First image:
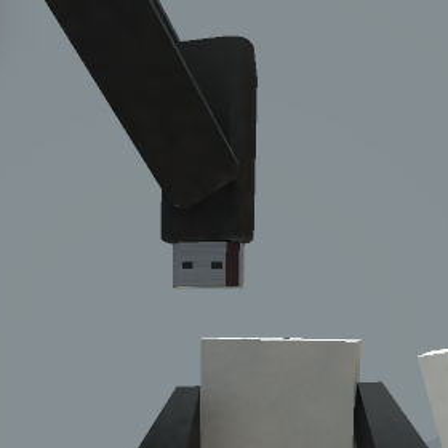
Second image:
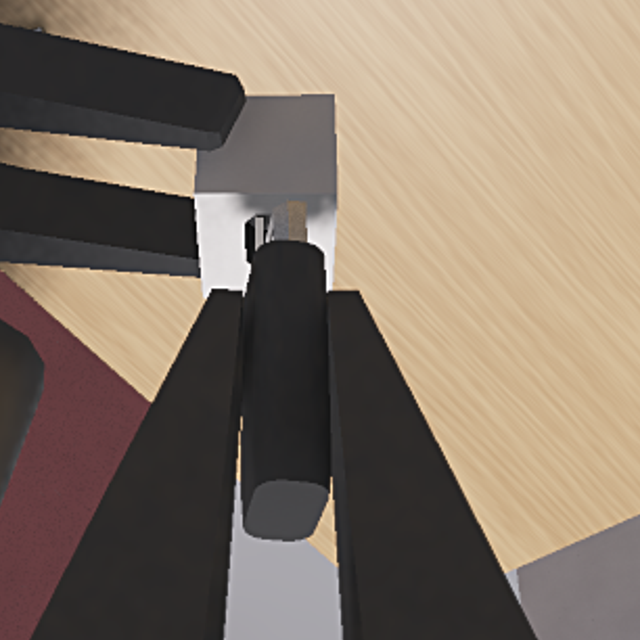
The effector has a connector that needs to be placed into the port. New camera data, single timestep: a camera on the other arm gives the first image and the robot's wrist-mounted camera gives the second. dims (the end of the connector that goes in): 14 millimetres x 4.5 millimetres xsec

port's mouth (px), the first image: (275, 338)
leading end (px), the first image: (205, 288)
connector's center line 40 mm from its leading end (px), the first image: (210, 80)
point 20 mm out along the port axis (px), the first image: (277, 231)
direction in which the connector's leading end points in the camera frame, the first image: [-0.02, 1.00, 0.05]
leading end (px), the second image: (282, 229)
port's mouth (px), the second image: (259, 242)
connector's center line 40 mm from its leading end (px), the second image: (284, 466)
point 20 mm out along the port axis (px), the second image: (256, 341)
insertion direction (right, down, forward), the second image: [0.06, -0.77, 0.63]
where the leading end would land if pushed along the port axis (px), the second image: (283, 183)
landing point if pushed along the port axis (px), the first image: (205, 337)

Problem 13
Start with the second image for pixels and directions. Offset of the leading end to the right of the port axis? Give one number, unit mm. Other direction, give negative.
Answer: 3.7

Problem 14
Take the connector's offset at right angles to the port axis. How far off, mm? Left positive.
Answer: -3.7 mm

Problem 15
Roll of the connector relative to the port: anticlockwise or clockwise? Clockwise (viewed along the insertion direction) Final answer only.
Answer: clockwise

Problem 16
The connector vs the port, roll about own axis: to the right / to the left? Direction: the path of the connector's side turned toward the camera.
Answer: right

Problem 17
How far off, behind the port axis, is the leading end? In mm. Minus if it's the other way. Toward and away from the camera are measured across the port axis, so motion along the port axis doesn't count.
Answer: -14.5

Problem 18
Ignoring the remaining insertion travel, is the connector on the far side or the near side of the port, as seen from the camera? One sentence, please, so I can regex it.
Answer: It is on the near side.

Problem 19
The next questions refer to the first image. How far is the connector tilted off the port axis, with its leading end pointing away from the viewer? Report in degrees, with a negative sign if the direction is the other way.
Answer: -1

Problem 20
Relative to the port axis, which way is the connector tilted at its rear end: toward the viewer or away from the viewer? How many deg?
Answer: away, 1°

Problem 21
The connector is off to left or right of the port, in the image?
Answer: Left
